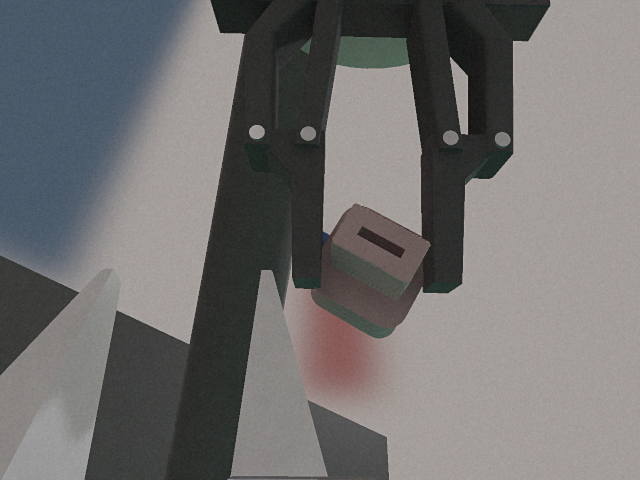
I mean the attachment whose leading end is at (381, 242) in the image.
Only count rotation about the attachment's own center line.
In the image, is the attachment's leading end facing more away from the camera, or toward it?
toward
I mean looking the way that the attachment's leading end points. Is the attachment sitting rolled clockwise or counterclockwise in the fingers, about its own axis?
counterclockwise
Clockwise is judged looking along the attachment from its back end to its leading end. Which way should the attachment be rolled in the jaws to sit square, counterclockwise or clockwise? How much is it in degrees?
clockwise, 28°
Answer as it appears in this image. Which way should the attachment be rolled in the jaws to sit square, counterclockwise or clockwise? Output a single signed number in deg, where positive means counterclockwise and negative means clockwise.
28
